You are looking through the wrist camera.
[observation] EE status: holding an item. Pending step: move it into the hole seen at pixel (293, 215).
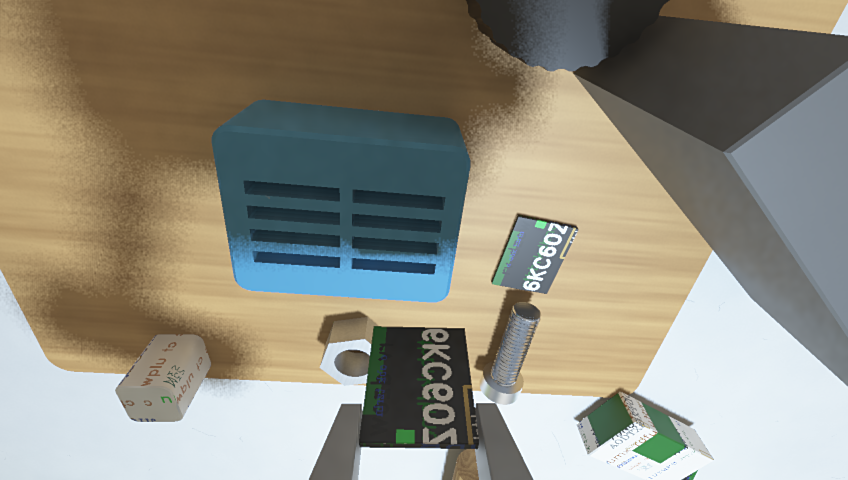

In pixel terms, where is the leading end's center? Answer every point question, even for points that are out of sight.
(419, 329)
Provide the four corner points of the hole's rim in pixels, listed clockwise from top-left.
(246, 205), (339, 212), (339, 225), (248, 218)
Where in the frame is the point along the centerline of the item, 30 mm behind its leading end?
(419, 436)
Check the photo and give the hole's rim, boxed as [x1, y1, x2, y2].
[246, 205, 339, 225]
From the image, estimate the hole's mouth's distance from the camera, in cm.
12.5 cm
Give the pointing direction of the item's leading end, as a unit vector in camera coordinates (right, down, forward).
[-0.01, -0.55, 0.84]
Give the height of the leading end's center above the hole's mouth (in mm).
24.4 mm
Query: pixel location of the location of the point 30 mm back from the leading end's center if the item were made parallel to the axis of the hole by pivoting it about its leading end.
(421, 433)
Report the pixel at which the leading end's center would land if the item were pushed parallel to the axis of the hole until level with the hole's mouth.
(418, 275)
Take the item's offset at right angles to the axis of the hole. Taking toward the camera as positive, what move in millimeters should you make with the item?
12.1 mm
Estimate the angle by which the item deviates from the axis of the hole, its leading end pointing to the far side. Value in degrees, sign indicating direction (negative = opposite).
-2
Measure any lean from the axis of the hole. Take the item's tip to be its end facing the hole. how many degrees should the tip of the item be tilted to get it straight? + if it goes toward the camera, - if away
-2°
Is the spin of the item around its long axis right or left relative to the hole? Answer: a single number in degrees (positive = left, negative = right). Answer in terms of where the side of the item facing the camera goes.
4
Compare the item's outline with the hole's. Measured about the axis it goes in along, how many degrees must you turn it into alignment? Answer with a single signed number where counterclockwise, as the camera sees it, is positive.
-4 degrees
